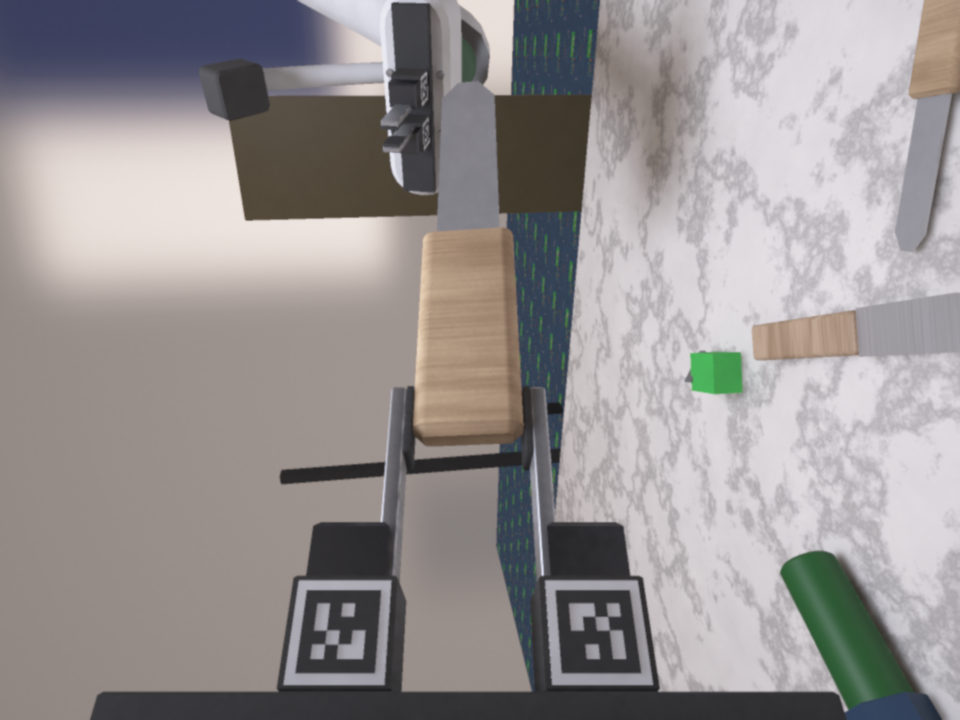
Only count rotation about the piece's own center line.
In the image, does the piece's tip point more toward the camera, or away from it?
Away
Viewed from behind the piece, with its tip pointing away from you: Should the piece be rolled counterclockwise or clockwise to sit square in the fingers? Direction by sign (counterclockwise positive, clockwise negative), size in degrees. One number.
-5
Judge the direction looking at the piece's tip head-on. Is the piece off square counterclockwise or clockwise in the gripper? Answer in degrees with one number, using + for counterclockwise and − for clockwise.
-5
